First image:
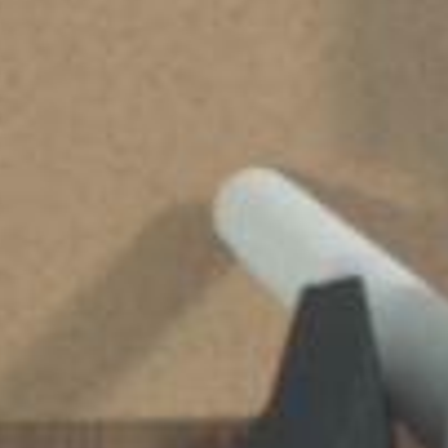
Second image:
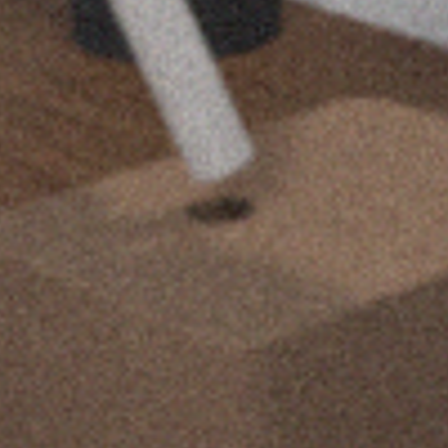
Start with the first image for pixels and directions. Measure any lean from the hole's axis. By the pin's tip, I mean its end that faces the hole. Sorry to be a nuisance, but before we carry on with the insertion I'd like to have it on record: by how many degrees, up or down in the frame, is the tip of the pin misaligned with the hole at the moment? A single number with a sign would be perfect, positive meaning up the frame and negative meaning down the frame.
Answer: +11°
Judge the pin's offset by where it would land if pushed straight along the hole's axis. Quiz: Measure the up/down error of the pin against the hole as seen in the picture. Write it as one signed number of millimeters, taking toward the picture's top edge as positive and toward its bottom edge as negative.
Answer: +1.0 mm
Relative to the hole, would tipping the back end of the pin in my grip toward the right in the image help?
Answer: No
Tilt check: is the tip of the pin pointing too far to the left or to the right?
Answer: left
